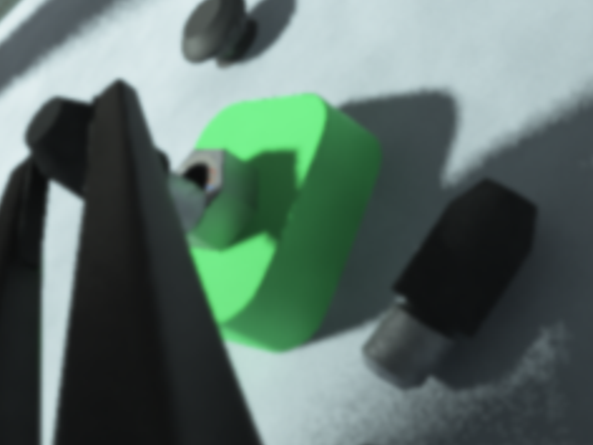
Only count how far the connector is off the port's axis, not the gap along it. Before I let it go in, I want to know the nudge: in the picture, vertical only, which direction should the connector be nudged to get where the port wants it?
Up
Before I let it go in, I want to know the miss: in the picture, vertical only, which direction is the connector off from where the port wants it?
Down
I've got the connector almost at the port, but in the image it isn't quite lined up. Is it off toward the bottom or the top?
bottom
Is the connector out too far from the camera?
No
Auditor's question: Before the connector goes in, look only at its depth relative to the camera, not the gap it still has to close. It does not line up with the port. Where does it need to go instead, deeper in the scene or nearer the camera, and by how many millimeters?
Deeper in the scene, 10 mm
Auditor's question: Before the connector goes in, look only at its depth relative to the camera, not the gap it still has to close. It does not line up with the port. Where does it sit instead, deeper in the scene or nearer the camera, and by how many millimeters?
Nearer the camera, 10 mm
